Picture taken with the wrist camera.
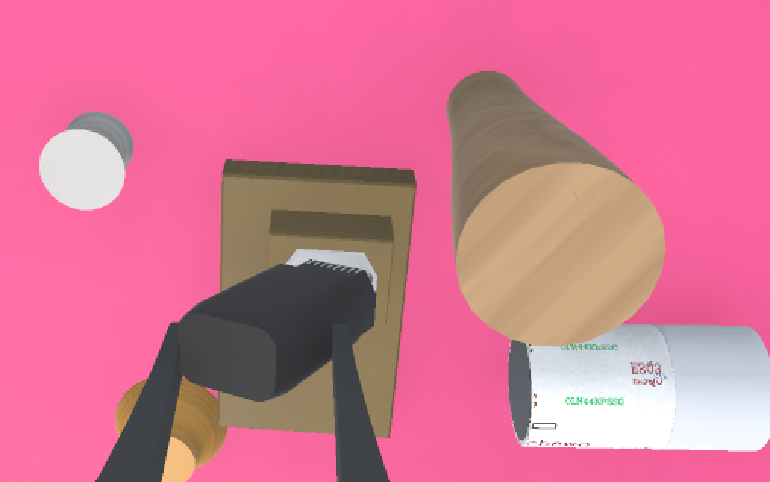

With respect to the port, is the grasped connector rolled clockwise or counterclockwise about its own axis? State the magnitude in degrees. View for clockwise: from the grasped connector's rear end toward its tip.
Counterclockwise, 3 degrees
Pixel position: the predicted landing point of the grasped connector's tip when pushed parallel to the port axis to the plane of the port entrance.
x=336, y=281
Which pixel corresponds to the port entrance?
x=328, y=279
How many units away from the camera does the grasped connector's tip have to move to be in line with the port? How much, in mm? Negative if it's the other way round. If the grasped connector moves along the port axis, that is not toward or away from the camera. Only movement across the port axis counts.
0
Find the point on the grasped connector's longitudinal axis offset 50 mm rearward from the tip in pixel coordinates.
x=228, y=355
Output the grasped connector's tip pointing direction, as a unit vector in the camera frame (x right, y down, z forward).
[0.50, -0.17, 0.85]
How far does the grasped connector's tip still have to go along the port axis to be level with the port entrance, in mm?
5 mm
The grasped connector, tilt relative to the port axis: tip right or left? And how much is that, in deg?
Right, 26 degrees
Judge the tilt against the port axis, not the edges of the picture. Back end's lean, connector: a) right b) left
b
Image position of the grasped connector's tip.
x=336, y=290
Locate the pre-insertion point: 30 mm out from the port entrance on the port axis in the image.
x=328, y=343
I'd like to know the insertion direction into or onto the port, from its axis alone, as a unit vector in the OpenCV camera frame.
[0.06, -0.39, 0.92]
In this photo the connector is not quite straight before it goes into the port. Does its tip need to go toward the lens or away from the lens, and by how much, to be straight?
Toward the lens, 12°
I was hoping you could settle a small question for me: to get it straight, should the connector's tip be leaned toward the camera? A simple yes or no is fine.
Yes
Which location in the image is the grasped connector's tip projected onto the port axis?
x=328, y=289
